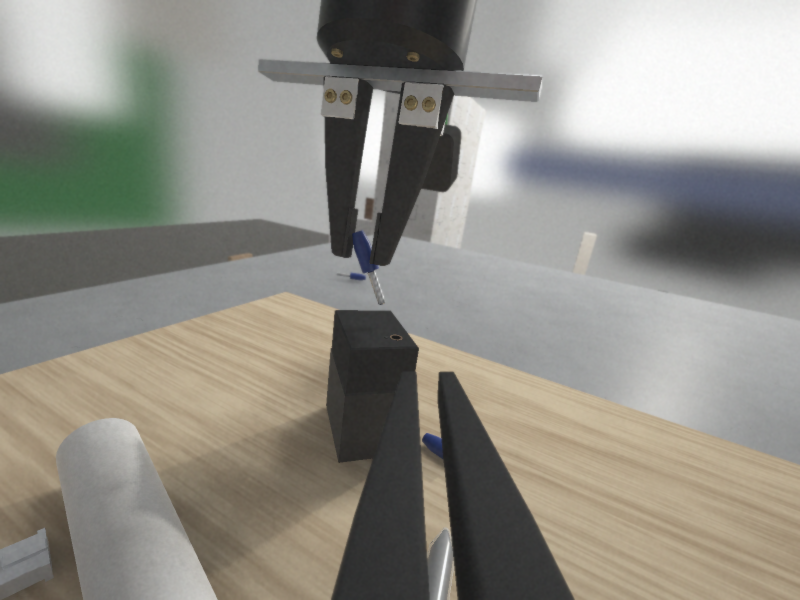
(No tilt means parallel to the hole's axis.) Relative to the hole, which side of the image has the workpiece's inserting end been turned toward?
Right

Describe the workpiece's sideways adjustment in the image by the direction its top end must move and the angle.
Right, 26°

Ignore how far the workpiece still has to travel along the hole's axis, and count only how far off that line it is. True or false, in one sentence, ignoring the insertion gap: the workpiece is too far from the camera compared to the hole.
True, it is too far from the camera.

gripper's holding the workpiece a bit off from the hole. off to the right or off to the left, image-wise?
to the left

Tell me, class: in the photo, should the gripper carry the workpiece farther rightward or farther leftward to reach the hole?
It should carry it farther rightward.

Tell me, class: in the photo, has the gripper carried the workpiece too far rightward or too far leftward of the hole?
It has carried it too far leftward.

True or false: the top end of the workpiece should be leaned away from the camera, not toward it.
False

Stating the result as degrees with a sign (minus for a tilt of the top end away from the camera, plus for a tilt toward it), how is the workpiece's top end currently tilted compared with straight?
-10°
